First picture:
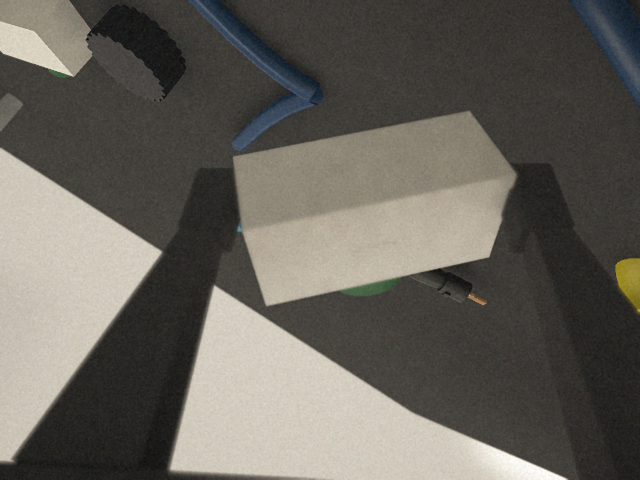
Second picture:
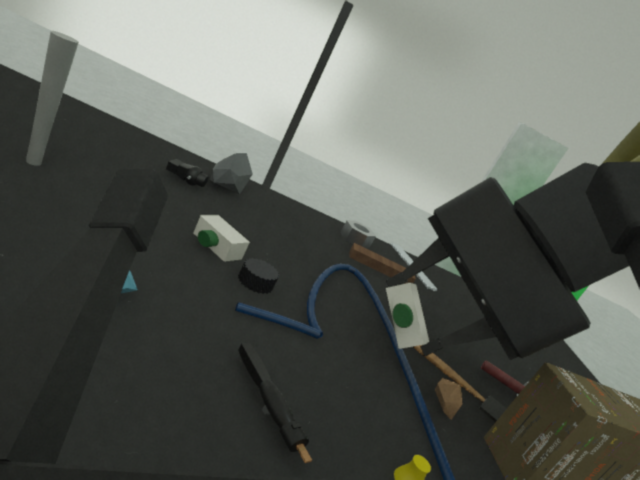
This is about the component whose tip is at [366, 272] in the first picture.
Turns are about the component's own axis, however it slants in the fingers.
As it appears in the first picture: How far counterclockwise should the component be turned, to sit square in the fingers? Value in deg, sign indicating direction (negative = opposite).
-15.6
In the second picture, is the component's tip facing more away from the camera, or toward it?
toward
